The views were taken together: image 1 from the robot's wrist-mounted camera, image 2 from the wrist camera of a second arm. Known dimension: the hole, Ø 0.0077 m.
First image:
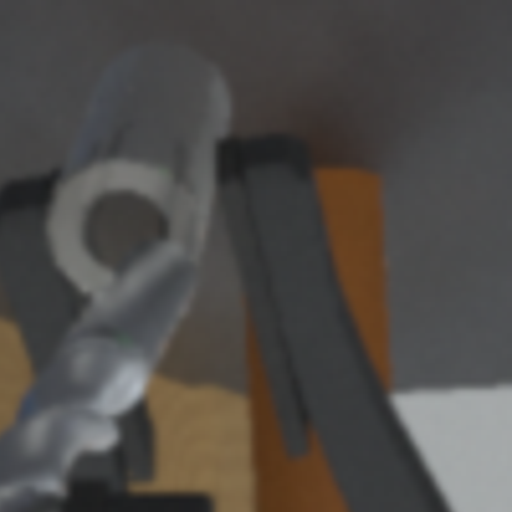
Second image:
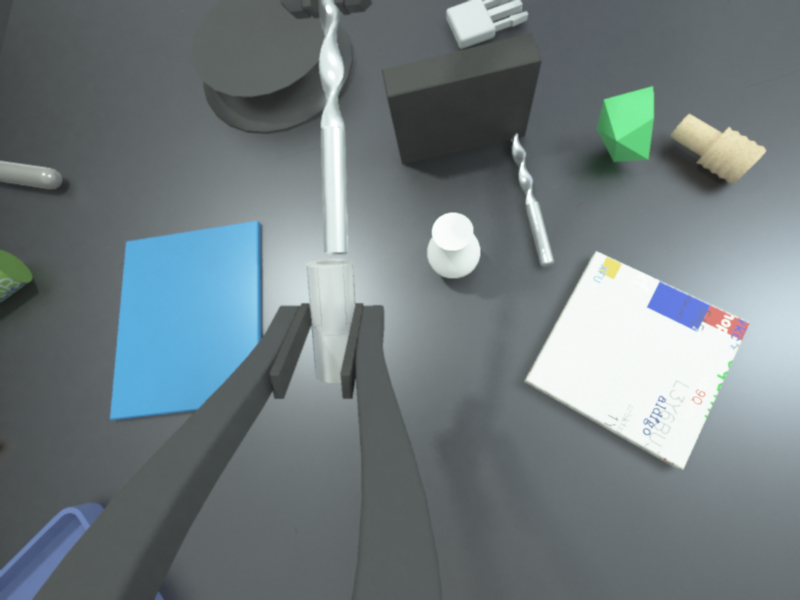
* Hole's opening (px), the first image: [124, 231]
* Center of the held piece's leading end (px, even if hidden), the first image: [158, 275]
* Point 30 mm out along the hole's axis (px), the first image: [80, 373]
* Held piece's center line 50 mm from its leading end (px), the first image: [63, 428]
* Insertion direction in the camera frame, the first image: [0.02, -0.43, 0.90]
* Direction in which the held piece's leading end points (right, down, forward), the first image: [0.04, -0.26, 0.96]
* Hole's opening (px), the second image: [330, 262]
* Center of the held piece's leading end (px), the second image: [336, 254]
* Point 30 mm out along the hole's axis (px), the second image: [322, 155]
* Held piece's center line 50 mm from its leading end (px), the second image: [331, 74]
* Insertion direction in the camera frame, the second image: [0.03, 0.97, 0.25]
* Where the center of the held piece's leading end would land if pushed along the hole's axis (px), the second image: [336, 263]
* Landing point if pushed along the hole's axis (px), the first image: [161, 264]
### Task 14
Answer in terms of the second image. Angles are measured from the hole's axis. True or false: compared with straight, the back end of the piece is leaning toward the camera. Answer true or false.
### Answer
false
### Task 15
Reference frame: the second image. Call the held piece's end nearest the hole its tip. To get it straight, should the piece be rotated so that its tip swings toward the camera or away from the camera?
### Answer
Away from the camera
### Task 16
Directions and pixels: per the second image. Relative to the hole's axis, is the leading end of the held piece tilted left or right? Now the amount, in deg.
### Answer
Left, 2 degrees
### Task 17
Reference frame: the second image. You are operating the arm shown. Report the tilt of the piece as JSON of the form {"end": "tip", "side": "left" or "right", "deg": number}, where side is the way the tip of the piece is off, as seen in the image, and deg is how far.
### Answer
{"end": "tip", "side": "left", "deg": 2}
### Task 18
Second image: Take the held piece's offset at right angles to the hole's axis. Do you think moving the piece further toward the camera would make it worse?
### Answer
Yes
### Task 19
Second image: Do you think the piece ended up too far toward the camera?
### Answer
Yes
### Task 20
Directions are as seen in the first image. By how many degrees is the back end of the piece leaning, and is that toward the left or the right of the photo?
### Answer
4°, toward the left.
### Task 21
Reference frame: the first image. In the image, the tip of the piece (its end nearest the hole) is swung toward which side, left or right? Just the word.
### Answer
right
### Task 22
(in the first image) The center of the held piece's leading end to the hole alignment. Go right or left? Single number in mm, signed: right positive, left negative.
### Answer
-3.9
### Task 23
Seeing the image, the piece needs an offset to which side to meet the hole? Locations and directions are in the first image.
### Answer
The left
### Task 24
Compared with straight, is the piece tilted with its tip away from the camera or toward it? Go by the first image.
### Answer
It's tilted with its tip away from the camera.
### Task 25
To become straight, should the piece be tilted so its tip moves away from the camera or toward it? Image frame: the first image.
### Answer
It should be tilted so its tip moves toward the camera.
